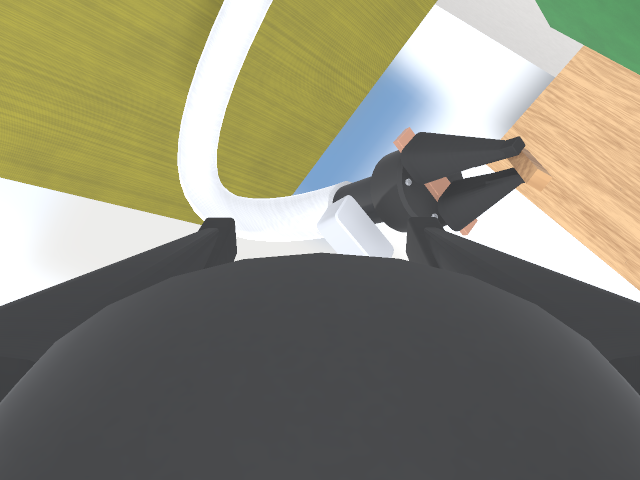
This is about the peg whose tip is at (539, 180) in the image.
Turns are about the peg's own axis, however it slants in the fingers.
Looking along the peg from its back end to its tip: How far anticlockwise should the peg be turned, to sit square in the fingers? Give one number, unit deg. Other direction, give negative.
24
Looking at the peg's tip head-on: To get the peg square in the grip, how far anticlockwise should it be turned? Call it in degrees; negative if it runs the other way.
-24
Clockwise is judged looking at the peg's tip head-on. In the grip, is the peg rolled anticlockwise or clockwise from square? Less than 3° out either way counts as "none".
Anticlockwise
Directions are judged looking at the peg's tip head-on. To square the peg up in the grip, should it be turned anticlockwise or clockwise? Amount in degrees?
24° clockwise
